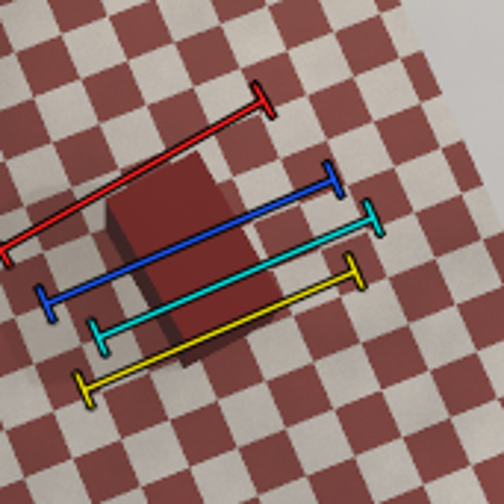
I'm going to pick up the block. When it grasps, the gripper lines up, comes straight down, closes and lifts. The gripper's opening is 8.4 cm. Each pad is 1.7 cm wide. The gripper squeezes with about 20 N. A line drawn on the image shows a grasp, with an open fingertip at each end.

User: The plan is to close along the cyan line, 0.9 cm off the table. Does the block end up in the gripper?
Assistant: Yes.
